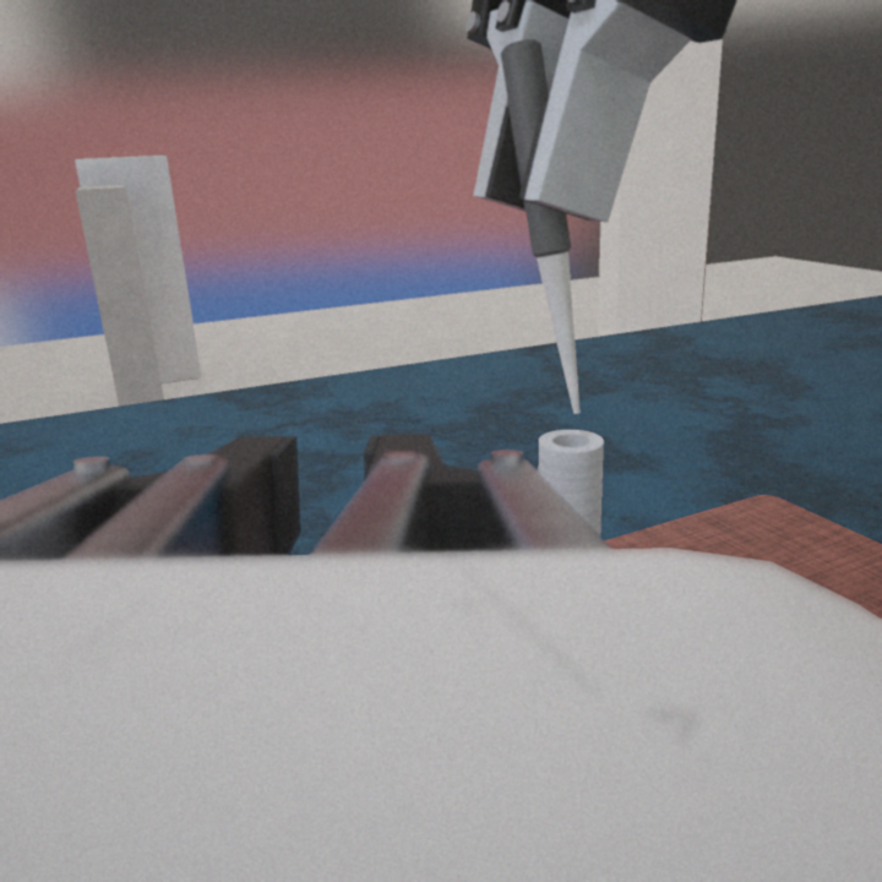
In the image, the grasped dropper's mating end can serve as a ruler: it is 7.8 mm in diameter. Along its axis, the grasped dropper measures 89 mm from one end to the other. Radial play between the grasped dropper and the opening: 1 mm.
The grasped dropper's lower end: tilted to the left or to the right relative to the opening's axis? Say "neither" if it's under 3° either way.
right

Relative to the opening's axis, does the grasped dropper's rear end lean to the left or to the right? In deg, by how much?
10° left

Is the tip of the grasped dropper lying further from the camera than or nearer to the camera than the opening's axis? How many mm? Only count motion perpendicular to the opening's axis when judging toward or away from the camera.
0 mm

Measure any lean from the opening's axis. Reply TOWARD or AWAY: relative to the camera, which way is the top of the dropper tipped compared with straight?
AWAY

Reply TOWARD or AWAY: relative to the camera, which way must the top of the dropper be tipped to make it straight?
TOWARD

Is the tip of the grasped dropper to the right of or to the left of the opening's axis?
right

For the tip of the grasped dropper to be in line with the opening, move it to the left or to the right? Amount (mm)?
1 mm left
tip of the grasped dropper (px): (576, 412)
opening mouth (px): (571, 440)
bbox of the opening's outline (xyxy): [552, 434, 589, 447]
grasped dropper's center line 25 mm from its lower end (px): (562, 317)
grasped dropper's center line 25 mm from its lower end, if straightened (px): (578, 317)
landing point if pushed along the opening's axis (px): (576, 440)
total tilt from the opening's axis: 11°
